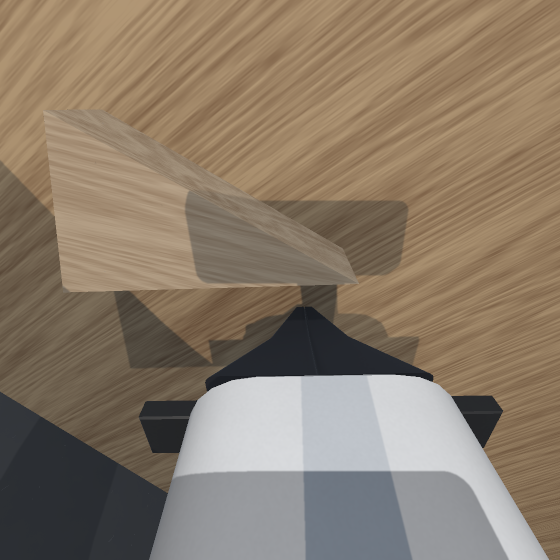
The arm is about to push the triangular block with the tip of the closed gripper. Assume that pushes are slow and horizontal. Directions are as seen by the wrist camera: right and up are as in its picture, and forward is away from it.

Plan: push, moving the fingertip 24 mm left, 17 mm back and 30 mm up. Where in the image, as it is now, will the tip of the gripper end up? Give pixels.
(245, 241)

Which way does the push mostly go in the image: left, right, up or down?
up

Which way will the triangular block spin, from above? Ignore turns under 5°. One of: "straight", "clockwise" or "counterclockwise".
counterclockwise
